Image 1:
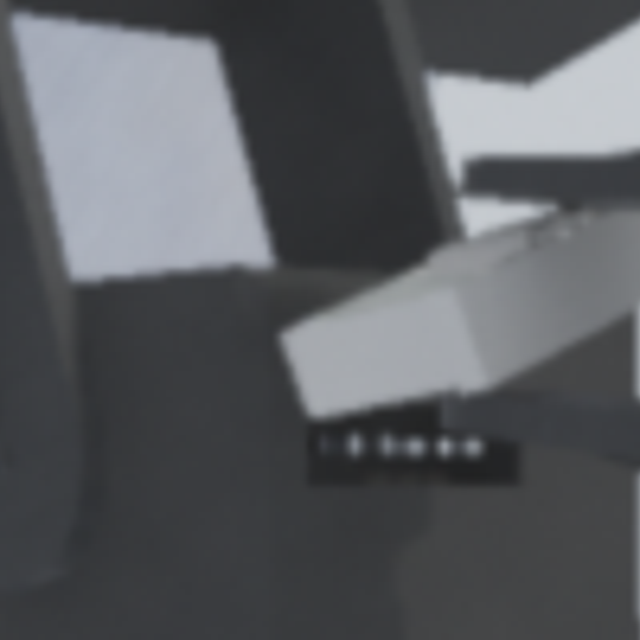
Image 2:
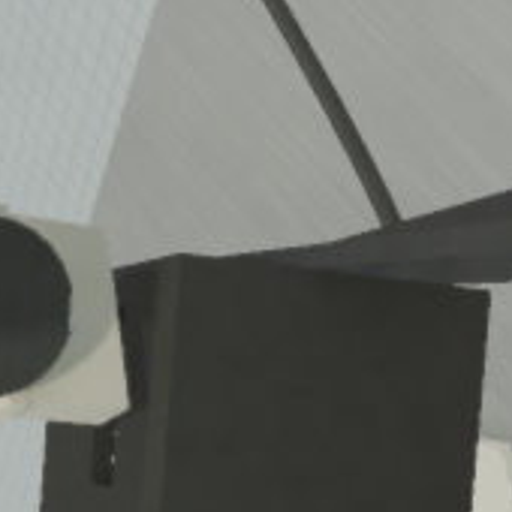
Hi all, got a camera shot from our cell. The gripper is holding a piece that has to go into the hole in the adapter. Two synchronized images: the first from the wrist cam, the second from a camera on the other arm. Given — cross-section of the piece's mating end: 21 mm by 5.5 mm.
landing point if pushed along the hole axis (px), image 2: (143, 330)
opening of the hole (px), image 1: (418, 444)
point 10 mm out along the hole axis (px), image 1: (538, 442)
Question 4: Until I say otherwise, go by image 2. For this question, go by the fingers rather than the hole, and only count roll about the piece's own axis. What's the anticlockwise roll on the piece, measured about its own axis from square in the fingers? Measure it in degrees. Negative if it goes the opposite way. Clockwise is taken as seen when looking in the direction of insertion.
19.7
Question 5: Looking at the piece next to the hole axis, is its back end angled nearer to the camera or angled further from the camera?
nearer
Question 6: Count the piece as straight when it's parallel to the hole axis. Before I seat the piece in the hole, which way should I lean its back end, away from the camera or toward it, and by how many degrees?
Away from the camera, by 7.3 degrees.
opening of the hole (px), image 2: (107, 395)
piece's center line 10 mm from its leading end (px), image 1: (519, 296)
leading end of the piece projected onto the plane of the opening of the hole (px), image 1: (342, 329)
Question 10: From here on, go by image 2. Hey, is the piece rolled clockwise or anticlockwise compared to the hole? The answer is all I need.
anticlockwise
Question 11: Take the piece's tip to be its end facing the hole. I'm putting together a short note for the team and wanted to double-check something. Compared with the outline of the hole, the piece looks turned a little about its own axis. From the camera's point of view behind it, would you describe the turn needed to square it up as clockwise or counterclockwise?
Clockwise
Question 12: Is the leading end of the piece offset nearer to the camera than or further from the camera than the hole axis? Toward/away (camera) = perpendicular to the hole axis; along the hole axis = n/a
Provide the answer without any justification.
nearer
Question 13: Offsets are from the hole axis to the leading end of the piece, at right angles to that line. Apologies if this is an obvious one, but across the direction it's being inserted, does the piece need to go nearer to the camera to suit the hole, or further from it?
further
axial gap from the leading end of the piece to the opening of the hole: 4.7 mm
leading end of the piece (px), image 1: (396, 326)
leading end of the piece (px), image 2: (105, 326)
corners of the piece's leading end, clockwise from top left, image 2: (81, 250), (108, 229), (131, 408), (102, 424)
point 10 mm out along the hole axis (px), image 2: (29, 388)
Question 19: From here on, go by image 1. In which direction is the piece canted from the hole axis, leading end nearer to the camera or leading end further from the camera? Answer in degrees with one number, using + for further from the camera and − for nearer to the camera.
0.0
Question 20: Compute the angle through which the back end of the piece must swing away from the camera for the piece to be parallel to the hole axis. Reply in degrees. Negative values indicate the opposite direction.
0.0
